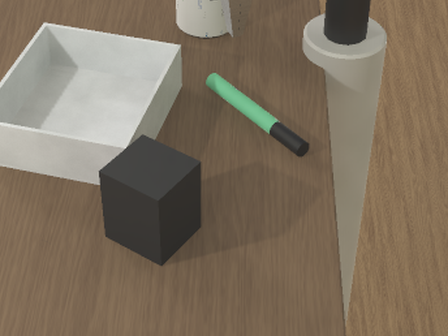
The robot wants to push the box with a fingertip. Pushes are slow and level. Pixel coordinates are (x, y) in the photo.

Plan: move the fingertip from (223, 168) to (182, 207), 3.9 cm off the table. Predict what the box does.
It slides, and turns clockwise by about 35° (seen from above).
